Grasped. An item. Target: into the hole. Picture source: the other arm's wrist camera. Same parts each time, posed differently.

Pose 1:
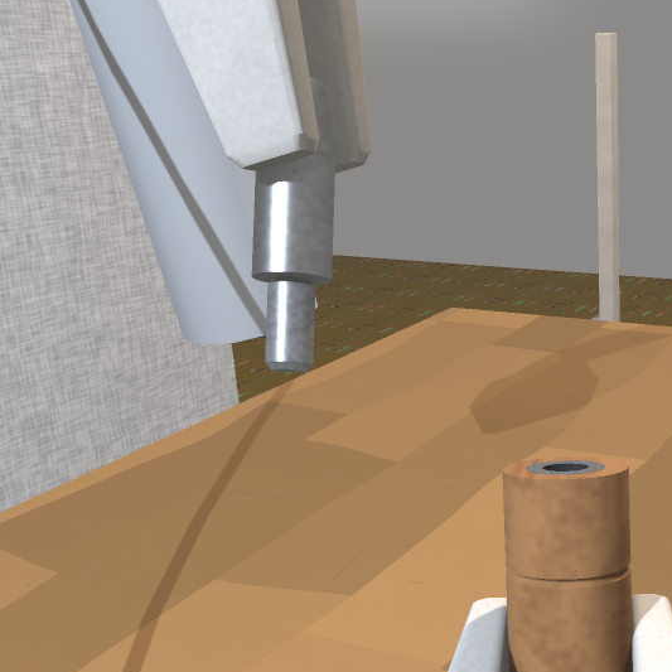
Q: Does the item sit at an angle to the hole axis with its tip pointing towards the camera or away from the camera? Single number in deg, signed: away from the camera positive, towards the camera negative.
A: -10

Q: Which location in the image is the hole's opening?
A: (565, 467)

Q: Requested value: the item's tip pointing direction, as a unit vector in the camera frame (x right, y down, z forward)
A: [-0.01, 1.00, -0.08]

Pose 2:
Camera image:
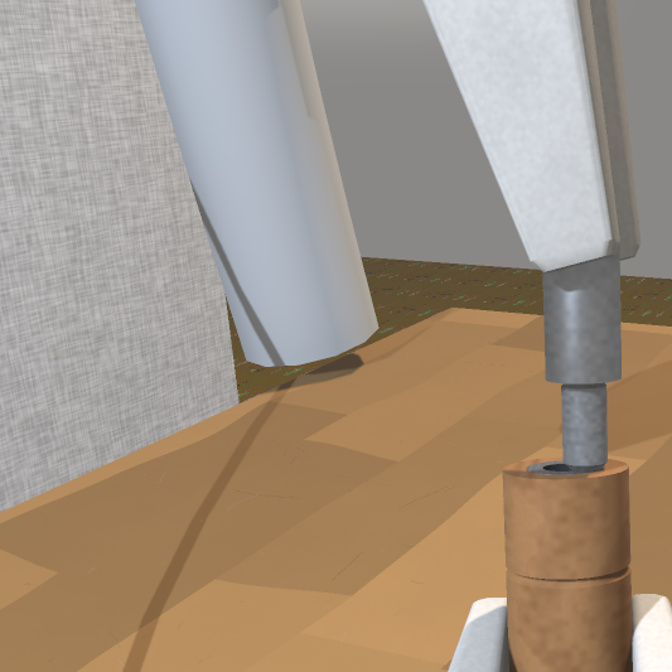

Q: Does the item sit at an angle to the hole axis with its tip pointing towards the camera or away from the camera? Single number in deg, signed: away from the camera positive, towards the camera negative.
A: 2

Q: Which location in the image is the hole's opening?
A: (565, 467)

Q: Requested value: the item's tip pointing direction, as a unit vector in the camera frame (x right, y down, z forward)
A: [0.02, 0.99, 0.15]

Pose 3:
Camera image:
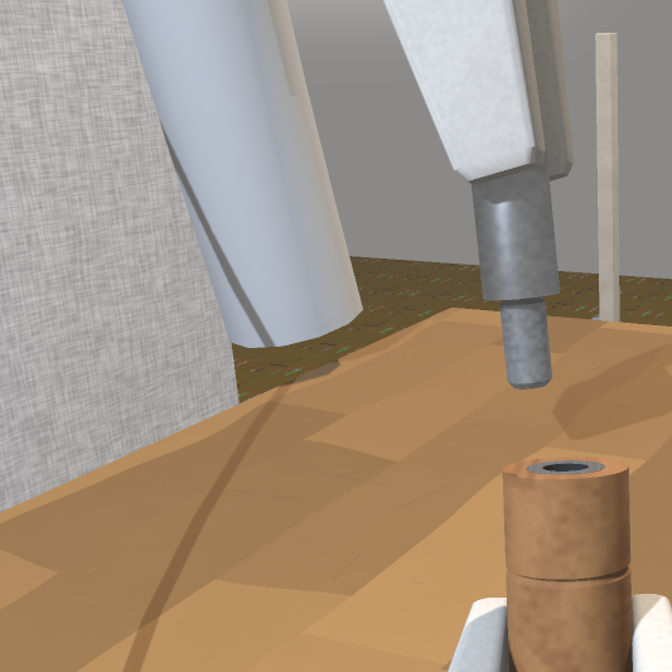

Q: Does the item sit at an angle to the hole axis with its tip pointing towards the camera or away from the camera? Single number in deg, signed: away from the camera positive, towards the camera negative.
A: 3

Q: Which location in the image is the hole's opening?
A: (565, 467)

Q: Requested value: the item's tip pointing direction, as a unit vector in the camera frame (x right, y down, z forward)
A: [0.09, 0.98, 0.17]

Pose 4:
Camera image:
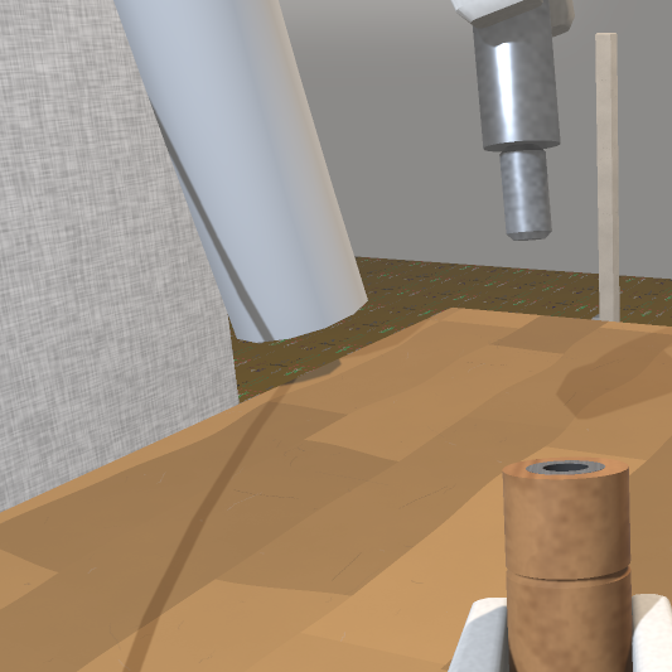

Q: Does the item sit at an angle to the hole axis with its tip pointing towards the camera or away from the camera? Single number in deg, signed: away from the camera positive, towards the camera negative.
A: -1

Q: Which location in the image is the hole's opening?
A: (565, 467)

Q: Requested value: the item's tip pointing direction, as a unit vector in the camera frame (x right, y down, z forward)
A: [0.08, 0.99, 0.10]

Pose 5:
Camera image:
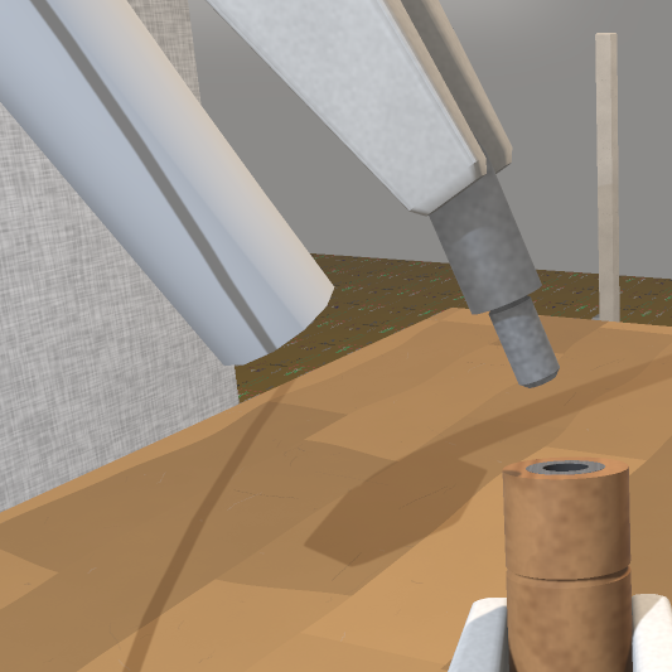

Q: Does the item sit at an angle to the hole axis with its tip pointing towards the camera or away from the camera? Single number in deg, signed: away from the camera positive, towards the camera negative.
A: 7

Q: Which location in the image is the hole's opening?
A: (565, 467)

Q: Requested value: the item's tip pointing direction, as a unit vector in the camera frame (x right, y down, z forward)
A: [0.37, 0.90, 0.23]

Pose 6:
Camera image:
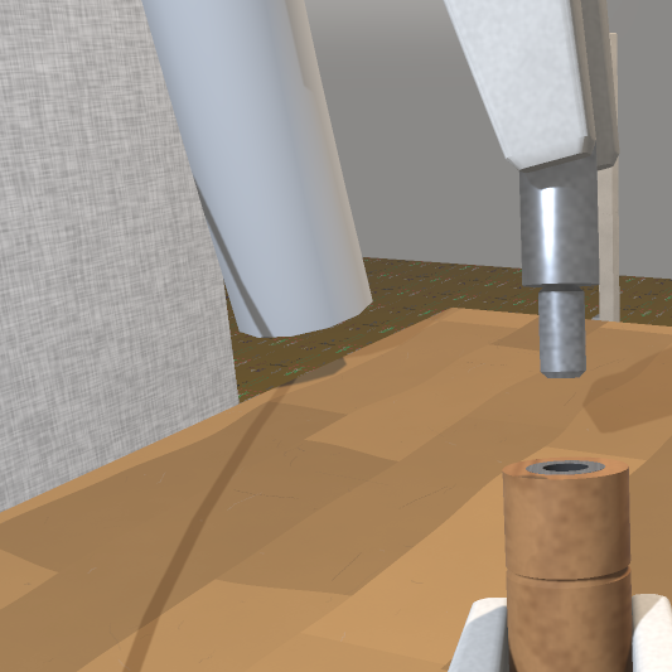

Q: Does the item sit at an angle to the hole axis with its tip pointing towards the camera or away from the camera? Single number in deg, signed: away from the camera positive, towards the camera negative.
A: -3

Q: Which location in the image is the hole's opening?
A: (565, 467)

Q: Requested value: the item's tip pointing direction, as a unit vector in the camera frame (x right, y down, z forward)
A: [0.02, 1.00, 0.05]

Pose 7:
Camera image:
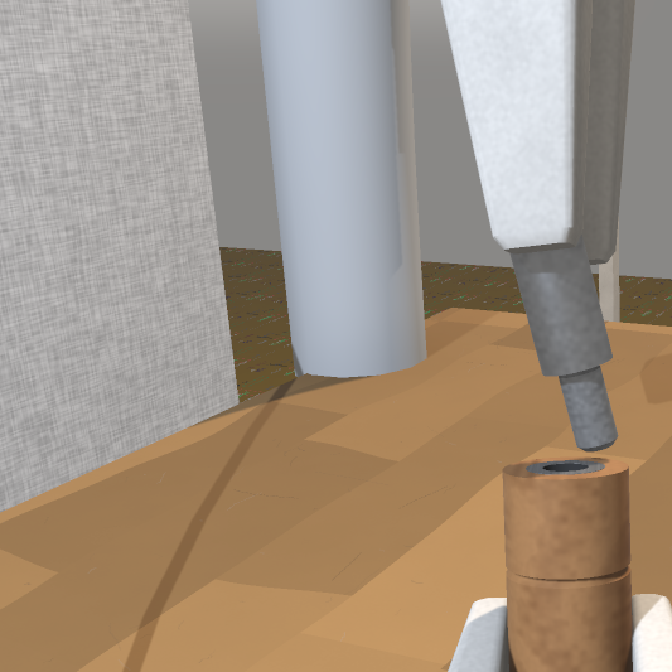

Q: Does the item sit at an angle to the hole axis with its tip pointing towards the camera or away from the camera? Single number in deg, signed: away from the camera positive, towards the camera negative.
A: 6

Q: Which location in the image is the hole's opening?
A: (565, 467)

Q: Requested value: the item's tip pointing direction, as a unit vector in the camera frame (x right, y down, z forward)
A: [0.24, 0.95, 0.22]

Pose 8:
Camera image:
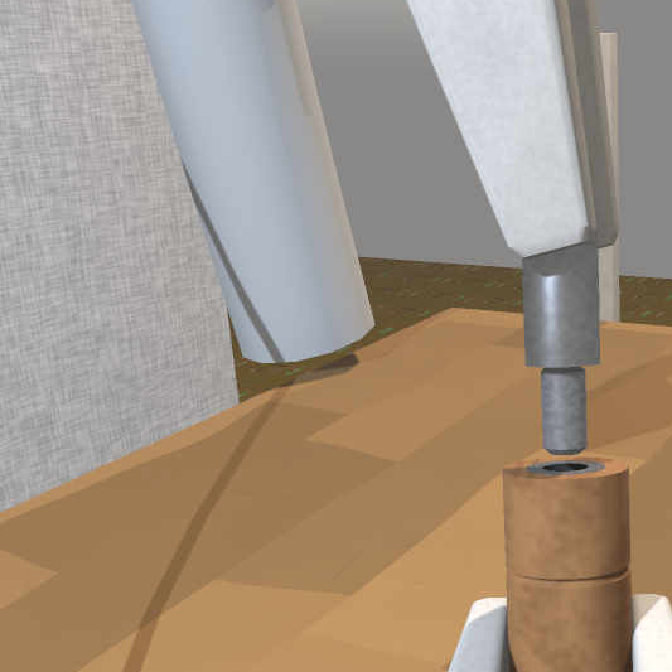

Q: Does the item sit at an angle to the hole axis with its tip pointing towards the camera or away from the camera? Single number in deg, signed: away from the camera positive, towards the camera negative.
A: 0

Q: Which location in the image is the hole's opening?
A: (565, 467)

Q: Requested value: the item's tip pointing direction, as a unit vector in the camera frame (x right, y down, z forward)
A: [0.02, 0.99, 0.11]
